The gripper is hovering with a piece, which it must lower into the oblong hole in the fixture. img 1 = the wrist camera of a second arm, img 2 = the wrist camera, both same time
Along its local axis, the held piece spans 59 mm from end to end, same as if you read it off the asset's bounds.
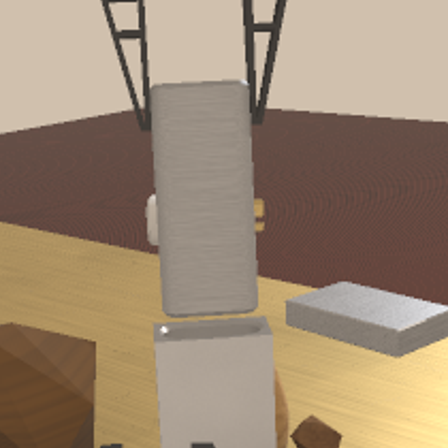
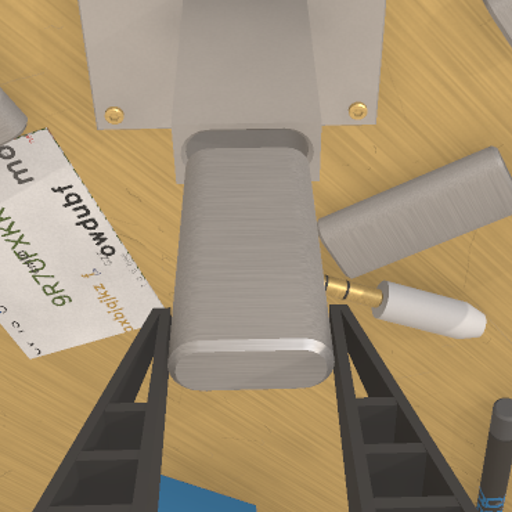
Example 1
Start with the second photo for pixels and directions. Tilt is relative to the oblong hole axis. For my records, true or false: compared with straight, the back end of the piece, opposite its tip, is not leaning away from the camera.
True

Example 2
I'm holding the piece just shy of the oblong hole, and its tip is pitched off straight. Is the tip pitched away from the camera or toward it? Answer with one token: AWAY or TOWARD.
AWAY

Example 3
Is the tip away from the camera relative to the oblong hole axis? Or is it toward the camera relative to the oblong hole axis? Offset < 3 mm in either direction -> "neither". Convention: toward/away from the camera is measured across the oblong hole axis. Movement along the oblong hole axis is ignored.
neither
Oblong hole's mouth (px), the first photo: [211, 328]
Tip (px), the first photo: [210, 313]
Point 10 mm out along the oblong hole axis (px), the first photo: [209, 292]
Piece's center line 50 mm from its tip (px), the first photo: [200, 119]
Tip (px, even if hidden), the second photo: [247, 166]
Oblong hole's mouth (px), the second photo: [247, 153]
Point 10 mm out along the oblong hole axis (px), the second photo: [247, 184]
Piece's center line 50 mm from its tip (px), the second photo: [250, 329]
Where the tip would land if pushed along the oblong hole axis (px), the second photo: [247, 153]
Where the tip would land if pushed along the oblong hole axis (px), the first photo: [211, 328]
